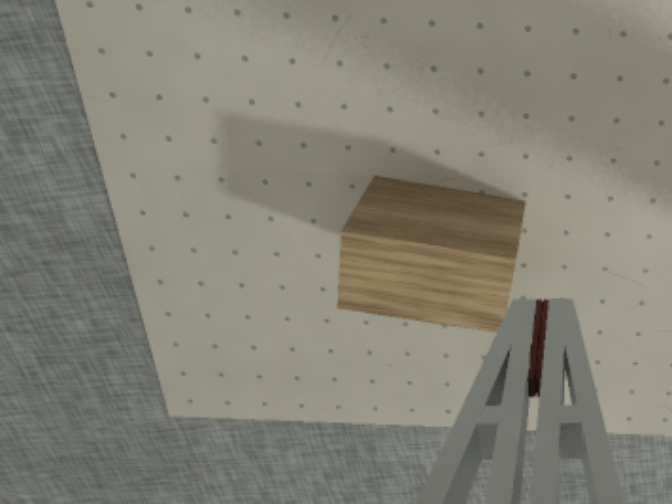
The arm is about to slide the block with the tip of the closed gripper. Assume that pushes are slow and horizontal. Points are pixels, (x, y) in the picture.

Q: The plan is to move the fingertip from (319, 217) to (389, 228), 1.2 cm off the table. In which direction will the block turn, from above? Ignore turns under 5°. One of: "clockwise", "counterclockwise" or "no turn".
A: no turn
